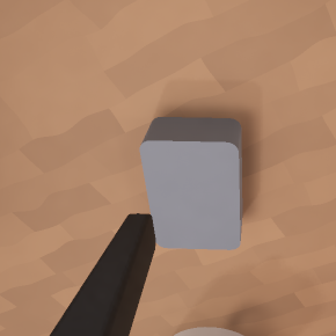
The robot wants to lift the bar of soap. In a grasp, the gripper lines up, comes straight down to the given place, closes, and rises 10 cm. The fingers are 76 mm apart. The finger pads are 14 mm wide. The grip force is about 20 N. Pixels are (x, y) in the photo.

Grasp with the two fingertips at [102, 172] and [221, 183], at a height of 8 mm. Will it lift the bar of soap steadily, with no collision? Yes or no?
No
